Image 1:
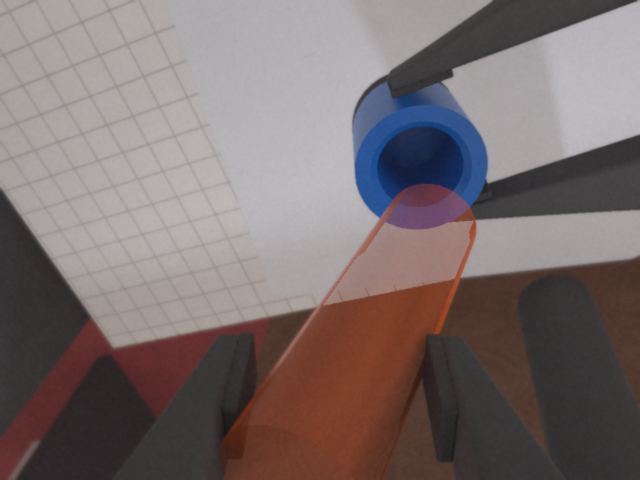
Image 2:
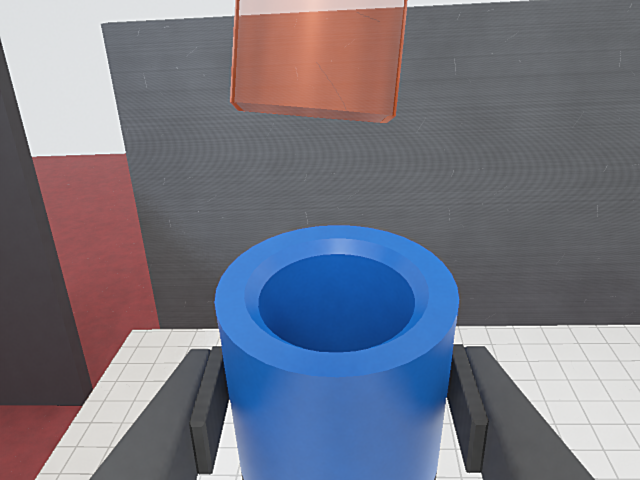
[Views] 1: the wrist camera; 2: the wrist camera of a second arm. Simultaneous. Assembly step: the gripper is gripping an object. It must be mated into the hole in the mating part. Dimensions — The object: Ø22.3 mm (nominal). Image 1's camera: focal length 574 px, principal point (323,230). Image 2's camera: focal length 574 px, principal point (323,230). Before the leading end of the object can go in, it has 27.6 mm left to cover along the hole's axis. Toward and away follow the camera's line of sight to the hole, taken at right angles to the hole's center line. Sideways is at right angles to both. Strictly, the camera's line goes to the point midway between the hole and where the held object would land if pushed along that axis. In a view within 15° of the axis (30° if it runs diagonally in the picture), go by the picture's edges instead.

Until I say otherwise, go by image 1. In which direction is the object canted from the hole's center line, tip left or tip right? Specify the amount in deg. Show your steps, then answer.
Tip at (431,223)
50 mm back along its center line: (363,351)
If it were straight, that would be at (472,355)
The difference has a component of 103.7 px left
At about 5.79 px/mm, that's 103.7 / 5.79 = 17.9 mm
Its back end leans asin(17.9 / 50) = 21° that way, so its tip points right
Answer: right, 21°
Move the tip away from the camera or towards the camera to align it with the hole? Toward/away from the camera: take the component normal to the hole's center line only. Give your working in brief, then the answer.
Image 1: tip at (431,223), hole at (420,170)
Image 2: tip at (312,117), hole at (336,287)
Let g be the gap along the axis, d the offset away from image 1's camera, and s the offset to the right in image 1
s ≈ -1.7 mm
In image 1 it looks 13.2 mm out along the axis: 0.38 g + 0.92 d + 0.01 s = 13.2
In image 2 it looks 23.0 mm out along the axis: 0.79 g + 0.02 d - 0.61 s = 23.0
Solving: g = 27.7 mm, d = 2.9 mm
Answer: towards
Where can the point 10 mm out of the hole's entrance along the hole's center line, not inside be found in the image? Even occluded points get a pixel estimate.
(425,183)
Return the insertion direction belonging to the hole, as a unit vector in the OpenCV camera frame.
[0.03, -0.45, 0.89]
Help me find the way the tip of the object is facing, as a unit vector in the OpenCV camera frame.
[0.39, -0.46, 0.80]
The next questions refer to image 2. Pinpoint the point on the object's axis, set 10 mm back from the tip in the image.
(318,40)
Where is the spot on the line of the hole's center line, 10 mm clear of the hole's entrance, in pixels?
(335,234)
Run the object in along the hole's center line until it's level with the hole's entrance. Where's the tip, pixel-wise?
(318,280)
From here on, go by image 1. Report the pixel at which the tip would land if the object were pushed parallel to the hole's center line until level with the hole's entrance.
(417,181)
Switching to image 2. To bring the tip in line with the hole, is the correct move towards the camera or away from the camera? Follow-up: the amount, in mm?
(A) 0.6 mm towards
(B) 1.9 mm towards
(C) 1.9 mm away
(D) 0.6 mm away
B
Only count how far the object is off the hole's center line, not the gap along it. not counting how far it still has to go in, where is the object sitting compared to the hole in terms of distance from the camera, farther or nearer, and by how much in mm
farther, 1.9 mm
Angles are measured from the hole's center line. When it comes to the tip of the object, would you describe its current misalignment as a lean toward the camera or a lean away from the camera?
Toward
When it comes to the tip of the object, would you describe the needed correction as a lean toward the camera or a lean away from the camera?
Away
